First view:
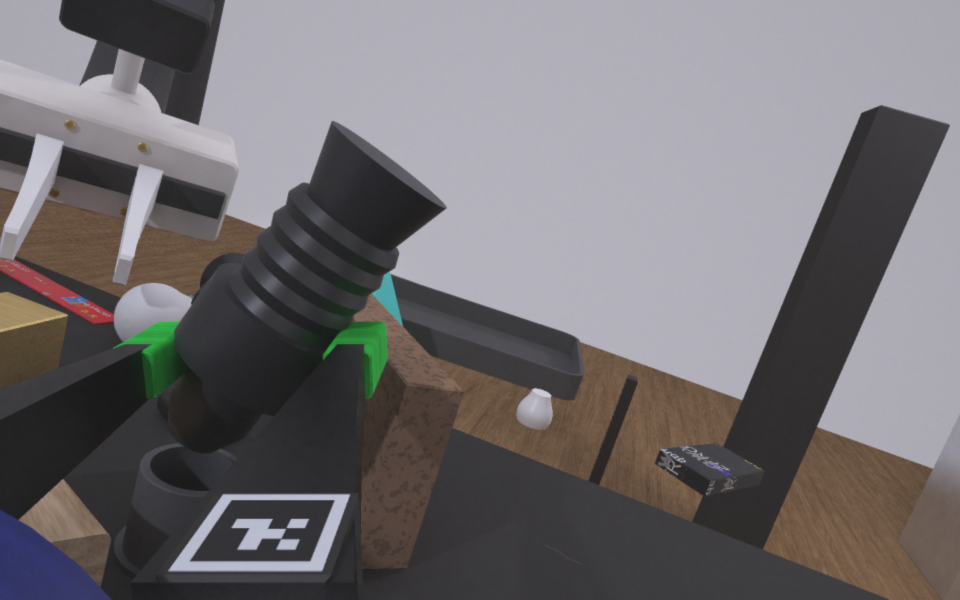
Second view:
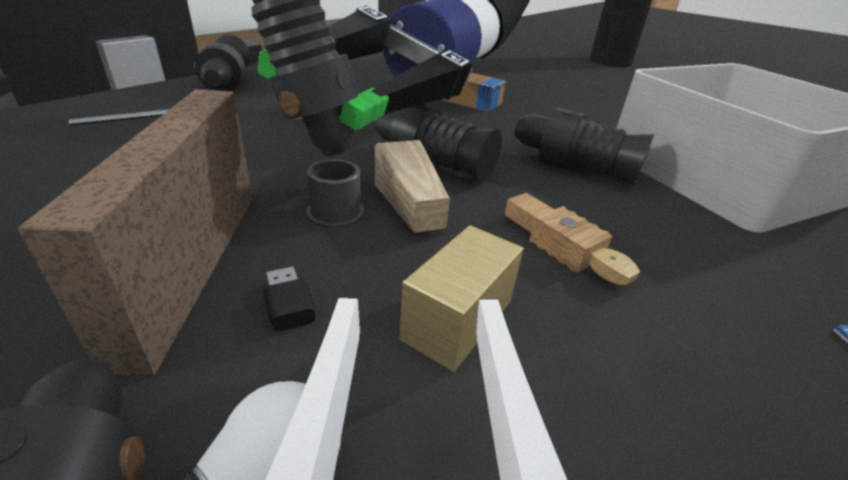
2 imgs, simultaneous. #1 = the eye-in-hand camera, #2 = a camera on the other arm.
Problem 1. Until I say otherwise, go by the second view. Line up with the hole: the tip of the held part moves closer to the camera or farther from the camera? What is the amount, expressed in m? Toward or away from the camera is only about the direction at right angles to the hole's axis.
Closer, 0.001 m
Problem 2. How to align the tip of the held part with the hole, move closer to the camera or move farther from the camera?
Closer
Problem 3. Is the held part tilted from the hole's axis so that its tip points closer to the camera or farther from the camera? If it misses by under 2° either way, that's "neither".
Closer
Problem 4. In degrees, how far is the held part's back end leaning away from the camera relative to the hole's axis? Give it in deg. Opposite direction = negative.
11
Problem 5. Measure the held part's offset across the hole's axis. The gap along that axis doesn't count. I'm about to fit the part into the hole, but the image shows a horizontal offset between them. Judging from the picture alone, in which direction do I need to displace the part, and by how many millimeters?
Left, 3 mm.
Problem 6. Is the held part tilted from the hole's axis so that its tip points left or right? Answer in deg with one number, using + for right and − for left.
17
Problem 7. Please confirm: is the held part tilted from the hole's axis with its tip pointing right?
Yes
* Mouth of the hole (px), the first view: (196, 467)
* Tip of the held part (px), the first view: (193, 434)
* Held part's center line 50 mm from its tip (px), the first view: (299, 289)
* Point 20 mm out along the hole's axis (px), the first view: (212, 402)
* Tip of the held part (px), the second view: (338, 150)
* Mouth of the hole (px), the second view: (333, 170)
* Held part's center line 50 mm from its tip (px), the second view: (302, 51)
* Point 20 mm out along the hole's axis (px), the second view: (331, 134)
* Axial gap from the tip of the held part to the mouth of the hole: 0.011 m
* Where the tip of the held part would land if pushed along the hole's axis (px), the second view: (339, 169)
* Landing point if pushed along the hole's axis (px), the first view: (185, 470)
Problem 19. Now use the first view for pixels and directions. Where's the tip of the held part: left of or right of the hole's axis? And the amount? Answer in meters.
Left, 0.003 m
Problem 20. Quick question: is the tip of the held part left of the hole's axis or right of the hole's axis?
Left
